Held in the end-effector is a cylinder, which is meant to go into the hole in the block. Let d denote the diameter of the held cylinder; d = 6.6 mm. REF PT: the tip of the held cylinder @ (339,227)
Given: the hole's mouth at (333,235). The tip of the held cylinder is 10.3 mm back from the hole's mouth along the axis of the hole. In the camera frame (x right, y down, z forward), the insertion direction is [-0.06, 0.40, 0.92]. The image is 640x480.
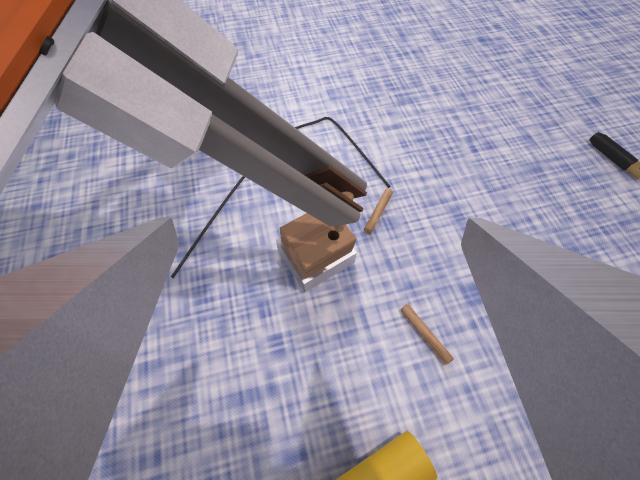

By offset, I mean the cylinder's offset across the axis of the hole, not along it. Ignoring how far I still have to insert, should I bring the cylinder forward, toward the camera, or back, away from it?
I should bring it forward.

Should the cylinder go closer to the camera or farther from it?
Closer

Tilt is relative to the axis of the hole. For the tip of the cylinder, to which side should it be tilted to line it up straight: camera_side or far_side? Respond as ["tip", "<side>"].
["tip", "camera_side"]

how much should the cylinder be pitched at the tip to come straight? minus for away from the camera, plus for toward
+5.4°

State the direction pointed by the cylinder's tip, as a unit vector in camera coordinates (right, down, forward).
[-0.03, 0.31, 0.95]

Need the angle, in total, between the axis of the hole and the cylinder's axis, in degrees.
5.5
